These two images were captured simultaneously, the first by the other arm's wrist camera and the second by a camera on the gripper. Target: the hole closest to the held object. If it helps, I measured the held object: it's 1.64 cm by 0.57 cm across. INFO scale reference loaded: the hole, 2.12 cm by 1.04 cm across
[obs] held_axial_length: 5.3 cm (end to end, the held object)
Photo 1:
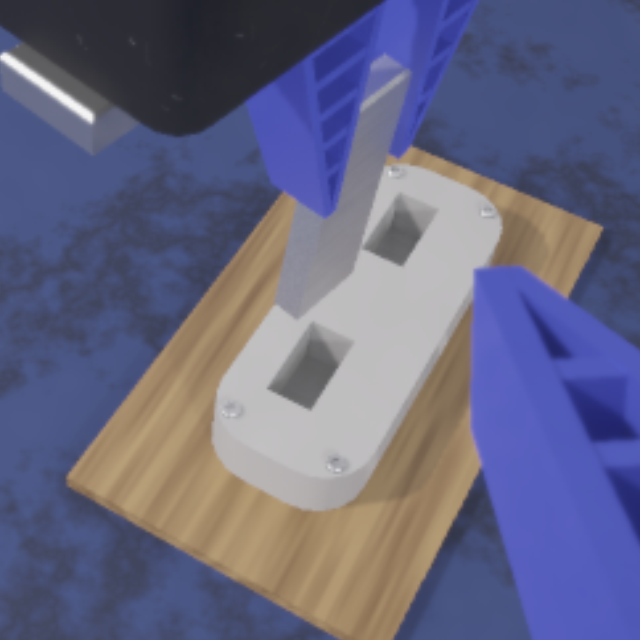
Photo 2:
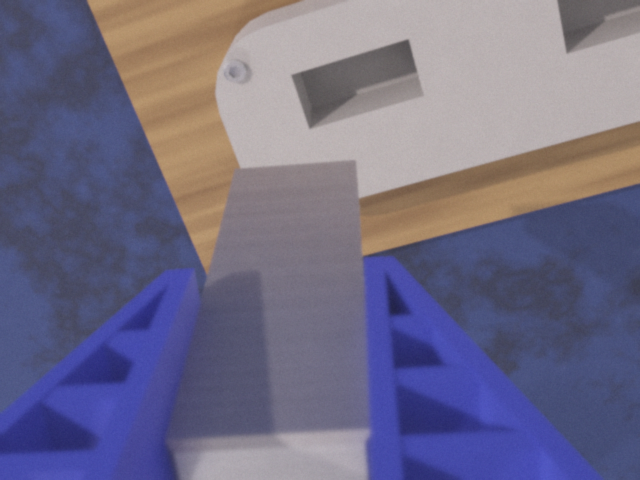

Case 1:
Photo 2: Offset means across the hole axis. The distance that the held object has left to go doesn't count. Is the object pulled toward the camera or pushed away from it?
pushed

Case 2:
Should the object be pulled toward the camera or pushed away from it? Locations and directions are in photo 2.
pulled

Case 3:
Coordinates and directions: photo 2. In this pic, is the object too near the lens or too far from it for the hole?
Too far

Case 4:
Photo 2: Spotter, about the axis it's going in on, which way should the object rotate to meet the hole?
Counterclockwise

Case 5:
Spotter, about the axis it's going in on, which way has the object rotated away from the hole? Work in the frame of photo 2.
Clockwise

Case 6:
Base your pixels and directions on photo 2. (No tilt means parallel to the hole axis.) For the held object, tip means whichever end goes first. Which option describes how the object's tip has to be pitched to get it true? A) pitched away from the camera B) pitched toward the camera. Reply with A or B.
A

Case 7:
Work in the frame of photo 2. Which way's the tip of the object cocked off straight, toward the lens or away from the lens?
Toward

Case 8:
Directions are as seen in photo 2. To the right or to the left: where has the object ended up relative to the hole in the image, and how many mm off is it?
To the left, 9 mm

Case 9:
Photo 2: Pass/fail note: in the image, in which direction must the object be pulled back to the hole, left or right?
Right

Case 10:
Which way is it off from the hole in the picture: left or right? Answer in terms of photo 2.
Left
